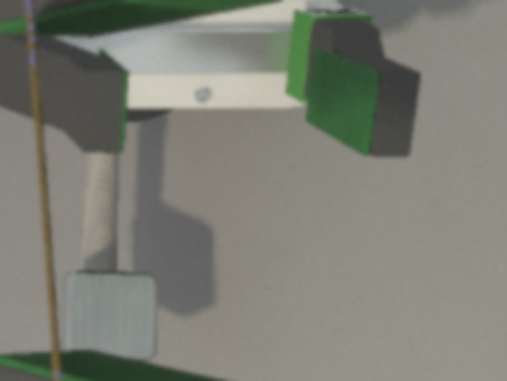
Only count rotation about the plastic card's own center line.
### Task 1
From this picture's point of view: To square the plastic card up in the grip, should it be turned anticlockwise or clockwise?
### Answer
Clockwise
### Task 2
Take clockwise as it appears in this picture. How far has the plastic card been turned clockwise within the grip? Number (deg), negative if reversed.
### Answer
-5
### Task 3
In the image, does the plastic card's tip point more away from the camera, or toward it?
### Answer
Away
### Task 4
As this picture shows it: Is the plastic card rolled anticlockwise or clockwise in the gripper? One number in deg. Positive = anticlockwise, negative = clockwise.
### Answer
+5
